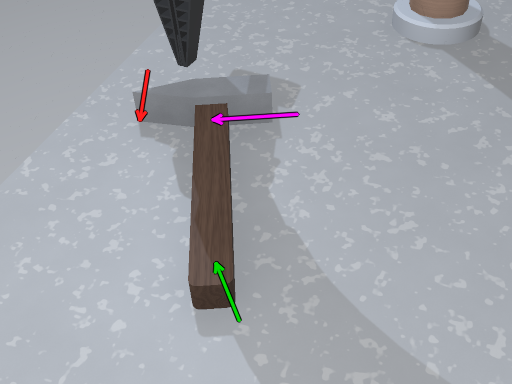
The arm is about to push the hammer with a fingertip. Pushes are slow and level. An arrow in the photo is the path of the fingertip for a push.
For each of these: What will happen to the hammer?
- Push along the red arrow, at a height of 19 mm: It slides, and turns counterclockwise by about 25° (seen from above).
